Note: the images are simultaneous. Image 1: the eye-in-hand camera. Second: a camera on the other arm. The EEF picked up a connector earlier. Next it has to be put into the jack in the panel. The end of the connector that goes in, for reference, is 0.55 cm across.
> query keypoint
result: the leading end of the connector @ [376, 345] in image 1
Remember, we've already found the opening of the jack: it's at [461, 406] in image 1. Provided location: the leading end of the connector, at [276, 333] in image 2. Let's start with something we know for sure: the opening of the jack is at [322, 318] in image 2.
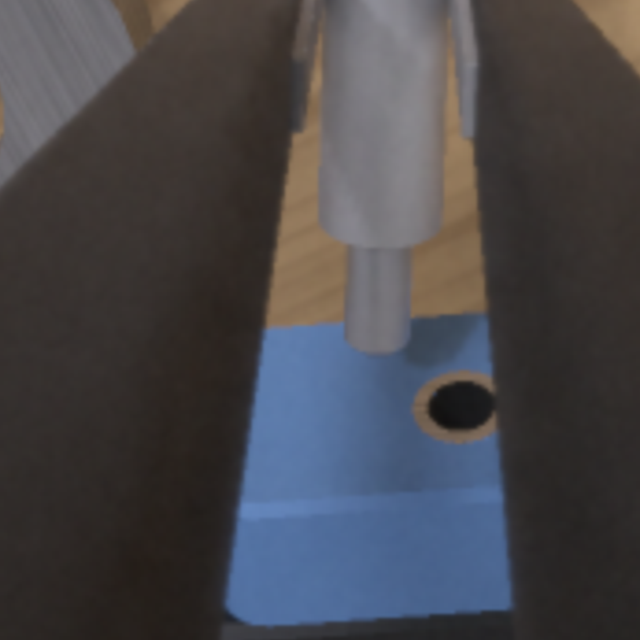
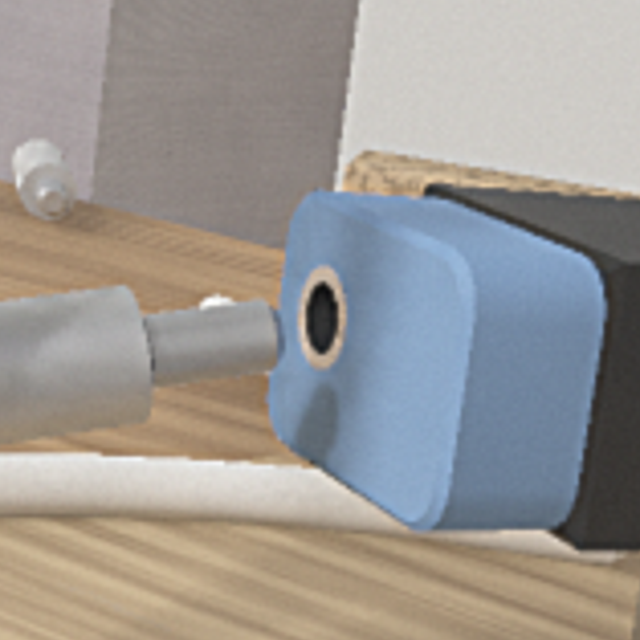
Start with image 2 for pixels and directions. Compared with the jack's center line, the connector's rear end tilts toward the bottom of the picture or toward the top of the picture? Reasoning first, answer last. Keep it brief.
Tip at [276, 333]
10 mm back along its center line: [146, 352]
If it were straight, that would be at [152, 329]
The difference has a component of 22.7 px toward the bottom of the picture
At about 13.64 px/mm, that's 22.7 / 13.64 = 1.7 mm
Its rear end leans asin(1.7 / 10) = 10° that way, so its tip points toward the top of the picture
Answer: Down
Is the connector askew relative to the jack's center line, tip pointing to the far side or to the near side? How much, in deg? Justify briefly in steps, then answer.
If it were straight, the connector would be seen about 64° from end-on
It's seen about 74° from end-on
Its rear end leans 74 - 64 = 10° to the far side, so its tip points to the near side
Answer: 10° to the near side
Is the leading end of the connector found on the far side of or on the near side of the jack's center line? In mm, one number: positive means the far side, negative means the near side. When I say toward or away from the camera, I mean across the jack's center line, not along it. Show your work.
Image 2: tip at [276, 333], jack at [322, 318]
Image 1: tip at [376, 345], jack at [461, 406]
Let g be the gap along the axis, d the offset away from image 2's camera, and s the offset downward in image 2
s ≈ 1.3 mm
In image 2 it looks 3.4 mm out along the axis: 0.89 g + 0.46 d = 3.4
In image 1 it looks -6.5 mm across the axis (right is positive): 0.98 d - 0.19 s = -6.5
Solving: g = 7.1 mm, d = -6.4 mm
Answer: -6.4
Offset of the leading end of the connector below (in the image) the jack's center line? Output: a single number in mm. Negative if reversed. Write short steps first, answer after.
Tip at [276, 333], jack at [322, 318]
Gap along the axis ≈ 7.1 mm
Pushed straight in, it lands at [359, 336]
Its miss has a component of 17.0 px toward the bottom of the picture
Scale that way ≈ 12.78 px/mm
Offset = 17.0 / 12.78 = 1.3 mm
Answer: 1.3
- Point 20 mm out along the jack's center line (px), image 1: [441, 207]
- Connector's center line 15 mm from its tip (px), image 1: [381, 173]
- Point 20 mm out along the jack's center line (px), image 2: [82, 309]
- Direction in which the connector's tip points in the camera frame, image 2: [0.90, -0.16, 0.41]
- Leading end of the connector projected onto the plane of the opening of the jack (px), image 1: [384, 413]
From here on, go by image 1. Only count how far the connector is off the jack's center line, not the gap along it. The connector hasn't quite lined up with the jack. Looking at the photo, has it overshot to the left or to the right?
It has overshot to the left.
